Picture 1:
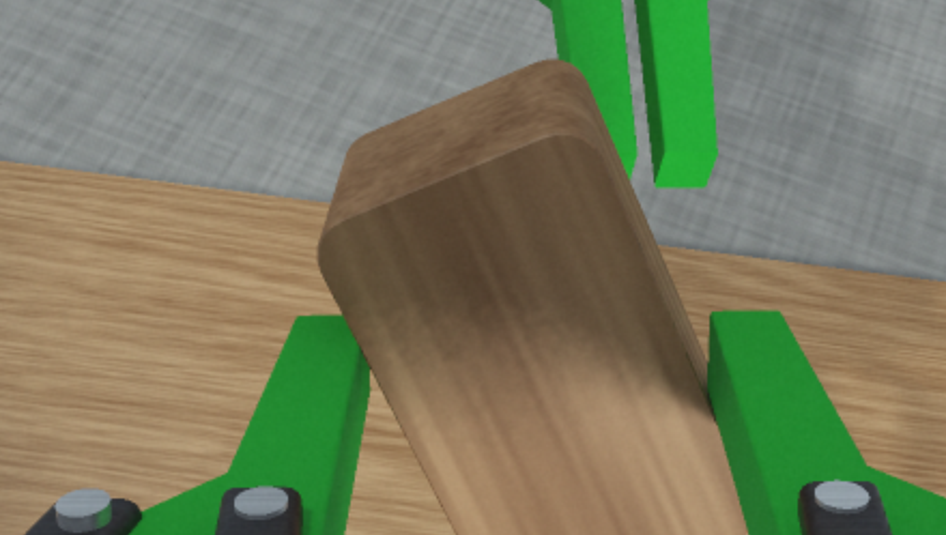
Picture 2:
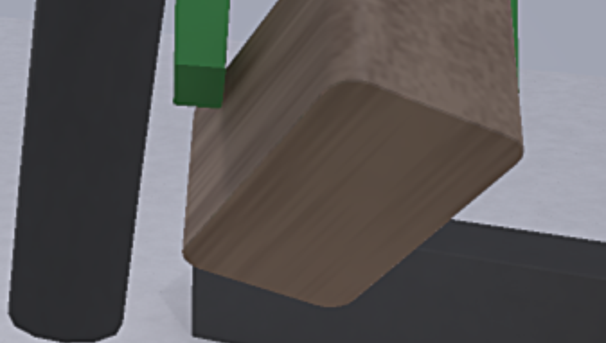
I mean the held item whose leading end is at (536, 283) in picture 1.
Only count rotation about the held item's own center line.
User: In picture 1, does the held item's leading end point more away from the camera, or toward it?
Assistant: Away
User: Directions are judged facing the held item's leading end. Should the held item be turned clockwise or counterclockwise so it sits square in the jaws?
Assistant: Counterclockwise
